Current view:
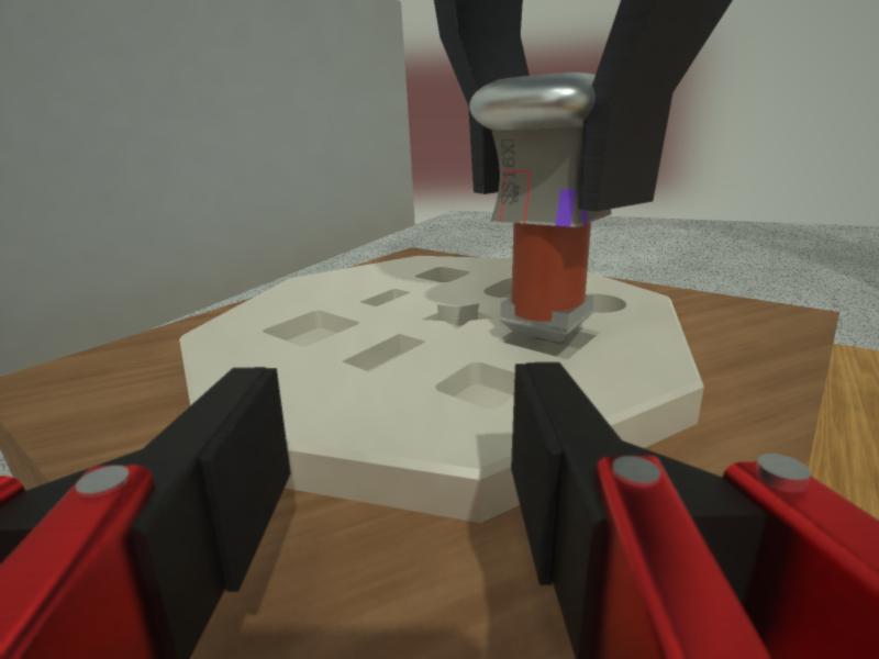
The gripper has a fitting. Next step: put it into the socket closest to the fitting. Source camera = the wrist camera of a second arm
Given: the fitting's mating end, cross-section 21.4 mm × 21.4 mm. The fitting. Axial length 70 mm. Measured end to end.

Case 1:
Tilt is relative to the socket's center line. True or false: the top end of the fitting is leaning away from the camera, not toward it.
True
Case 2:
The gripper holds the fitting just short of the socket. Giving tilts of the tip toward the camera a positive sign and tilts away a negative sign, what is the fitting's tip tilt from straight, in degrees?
+3°
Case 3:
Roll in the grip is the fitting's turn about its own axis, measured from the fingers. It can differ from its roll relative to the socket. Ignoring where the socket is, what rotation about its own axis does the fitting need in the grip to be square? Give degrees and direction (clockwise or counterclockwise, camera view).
24° clockwise
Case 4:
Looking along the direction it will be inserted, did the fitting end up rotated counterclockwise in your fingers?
Yes
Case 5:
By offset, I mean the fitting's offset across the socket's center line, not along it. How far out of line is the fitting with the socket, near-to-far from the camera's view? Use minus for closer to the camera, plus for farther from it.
-2 mm
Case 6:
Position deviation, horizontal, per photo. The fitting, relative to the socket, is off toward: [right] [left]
Left
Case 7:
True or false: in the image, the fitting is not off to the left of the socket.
False
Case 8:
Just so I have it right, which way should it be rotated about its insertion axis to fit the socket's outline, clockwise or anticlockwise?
Clockwise
